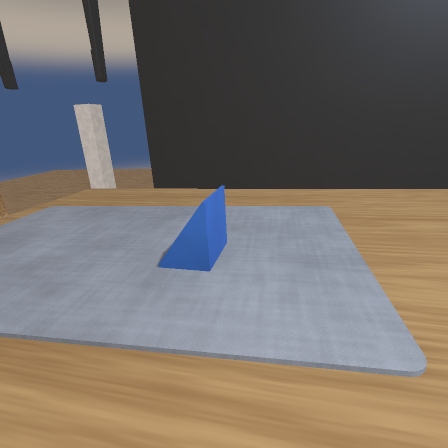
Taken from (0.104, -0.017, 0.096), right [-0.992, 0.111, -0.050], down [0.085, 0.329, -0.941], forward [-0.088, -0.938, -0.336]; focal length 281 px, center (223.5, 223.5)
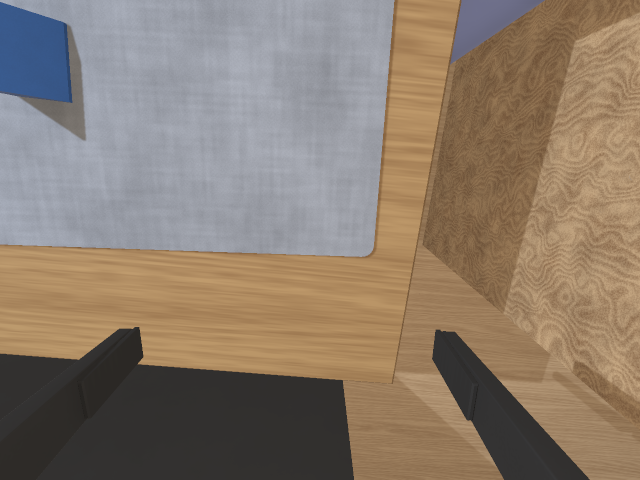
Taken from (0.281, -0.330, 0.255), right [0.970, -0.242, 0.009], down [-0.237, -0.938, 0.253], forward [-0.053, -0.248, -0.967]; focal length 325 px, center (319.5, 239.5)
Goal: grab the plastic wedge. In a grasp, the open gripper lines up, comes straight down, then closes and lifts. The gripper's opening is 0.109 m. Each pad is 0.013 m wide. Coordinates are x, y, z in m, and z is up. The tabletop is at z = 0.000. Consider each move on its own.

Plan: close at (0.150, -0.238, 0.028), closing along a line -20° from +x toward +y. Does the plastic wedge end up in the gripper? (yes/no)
no

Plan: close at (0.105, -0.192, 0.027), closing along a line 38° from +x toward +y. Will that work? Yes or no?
No
